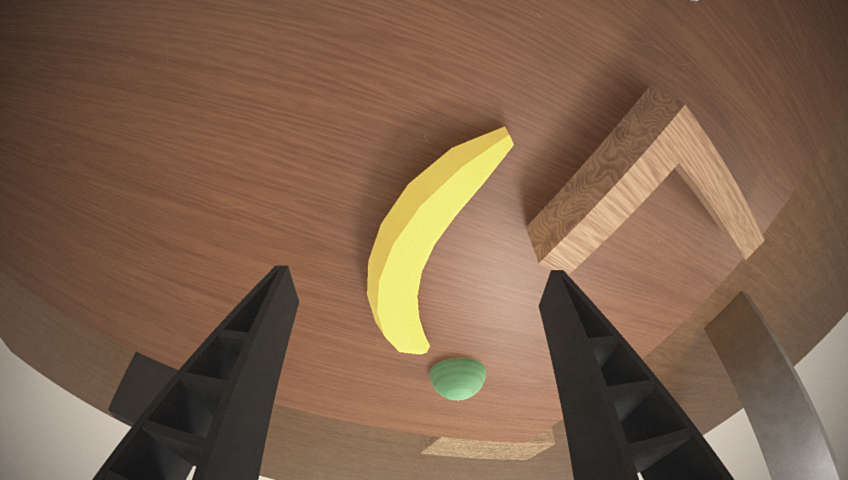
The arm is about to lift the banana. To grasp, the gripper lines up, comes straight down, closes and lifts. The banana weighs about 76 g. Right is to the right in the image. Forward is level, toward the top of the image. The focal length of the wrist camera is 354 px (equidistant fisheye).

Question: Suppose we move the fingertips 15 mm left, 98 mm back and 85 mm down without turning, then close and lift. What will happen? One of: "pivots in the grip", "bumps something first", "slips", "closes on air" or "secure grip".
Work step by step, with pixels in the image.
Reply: Open fingertips: (343, 298) and (452, 300)
Their height above the table: 7 mm
Way in: clear.
The fingers overlap it by 19 mm from their tips.
Width at the pads: 30 mm
Once gripped, the pads press on it about 5° from head-on.
Weight: about 76 g
Center of mass: (410, 268), 34 mm horizontally from the middle of where it's gripped
The pads can hold that.
Answer: secure grip

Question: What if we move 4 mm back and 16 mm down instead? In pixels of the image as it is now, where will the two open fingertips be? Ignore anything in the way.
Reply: (309, 257) and (528, 261)
